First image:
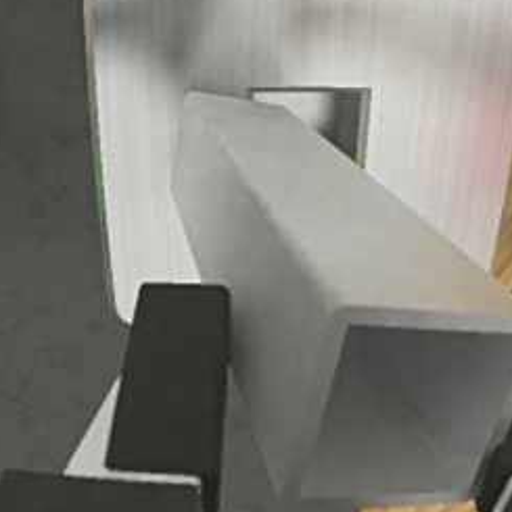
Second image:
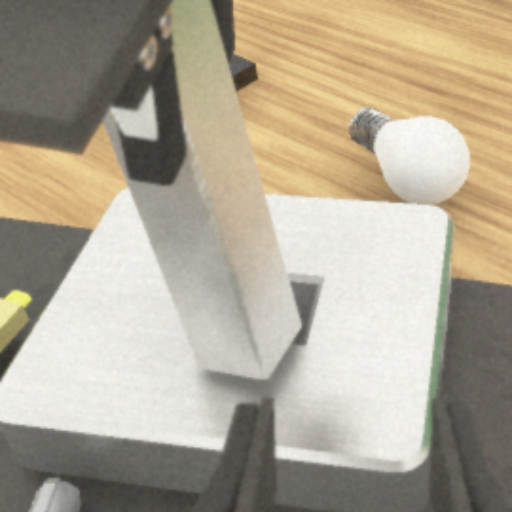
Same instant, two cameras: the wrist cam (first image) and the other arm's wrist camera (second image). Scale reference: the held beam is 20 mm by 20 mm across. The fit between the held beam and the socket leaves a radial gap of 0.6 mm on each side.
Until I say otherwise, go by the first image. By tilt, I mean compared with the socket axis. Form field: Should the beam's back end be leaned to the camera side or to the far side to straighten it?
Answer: The back end should be leaned 7° to the far side.

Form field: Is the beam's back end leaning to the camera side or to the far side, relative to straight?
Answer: The back end leans 7° to the camera side.

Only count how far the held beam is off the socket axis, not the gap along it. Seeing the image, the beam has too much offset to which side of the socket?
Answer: The left

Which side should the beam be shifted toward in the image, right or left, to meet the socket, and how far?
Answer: Right, 14.9 mm

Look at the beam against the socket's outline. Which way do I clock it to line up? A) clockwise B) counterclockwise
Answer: B

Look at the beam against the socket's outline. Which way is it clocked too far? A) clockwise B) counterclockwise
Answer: A

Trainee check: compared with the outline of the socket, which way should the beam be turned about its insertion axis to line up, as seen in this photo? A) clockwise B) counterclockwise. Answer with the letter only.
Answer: B

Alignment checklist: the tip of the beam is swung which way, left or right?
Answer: left

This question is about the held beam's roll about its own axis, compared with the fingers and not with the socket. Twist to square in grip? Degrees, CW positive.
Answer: -10°

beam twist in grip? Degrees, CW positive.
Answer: +10°

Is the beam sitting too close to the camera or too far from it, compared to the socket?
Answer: Too close

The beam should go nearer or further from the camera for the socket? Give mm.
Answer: Further, 4.7 mm.

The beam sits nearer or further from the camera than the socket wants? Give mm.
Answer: Nearer, 4.7 mm.
